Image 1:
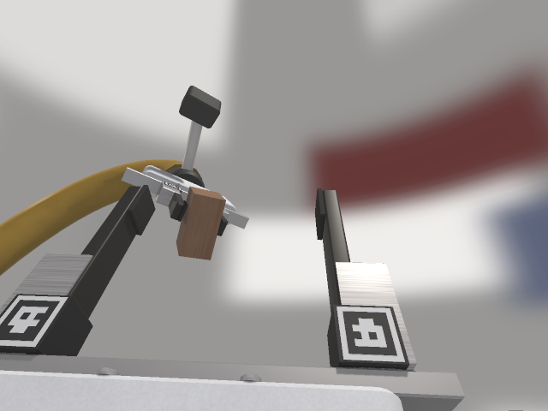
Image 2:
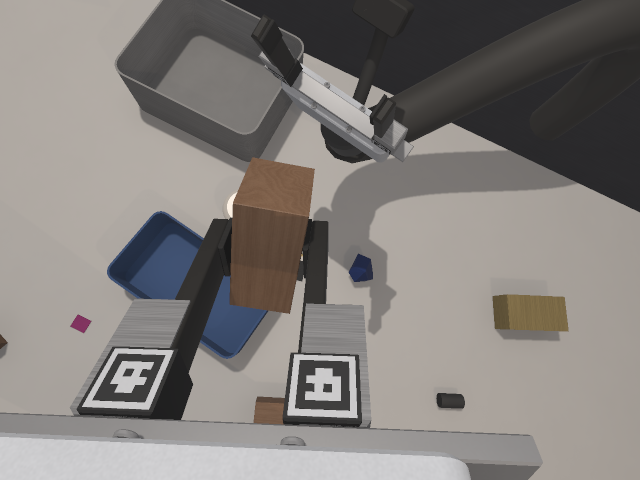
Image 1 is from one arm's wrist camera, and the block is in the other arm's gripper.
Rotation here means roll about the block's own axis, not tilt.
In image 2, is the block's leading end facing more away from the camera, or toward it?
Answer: Away
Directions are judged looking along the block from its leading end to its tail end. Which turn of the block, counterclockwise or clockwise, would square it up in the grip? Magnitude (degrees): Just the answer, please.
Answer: Clockwise, 10.7°
